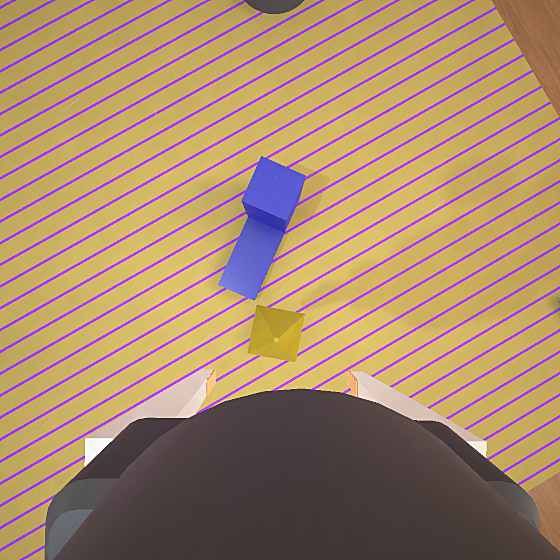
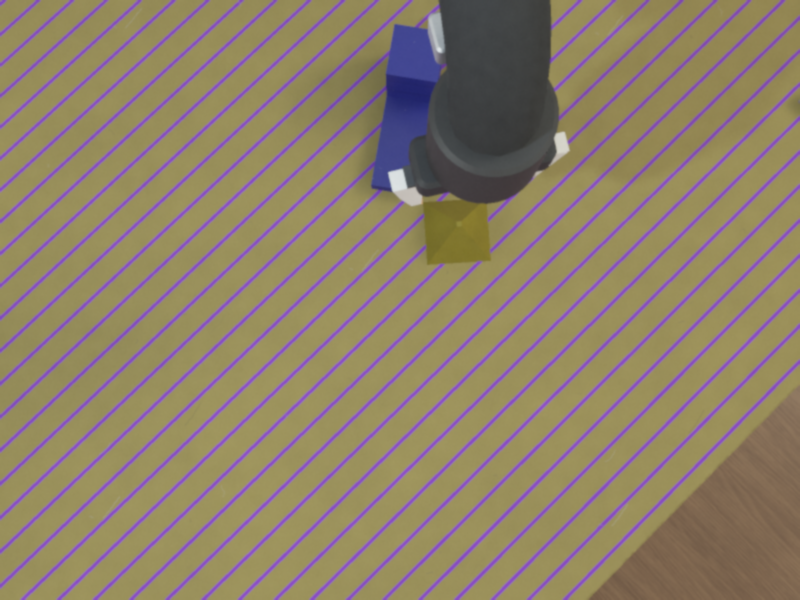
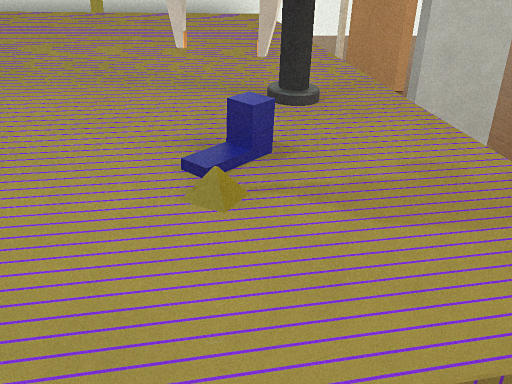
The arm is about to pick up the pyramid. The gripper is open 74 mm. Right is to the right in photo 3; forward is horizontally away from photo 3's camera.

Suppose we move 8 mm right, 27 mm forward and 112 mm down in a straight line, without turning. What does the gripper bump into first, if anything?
Nothing
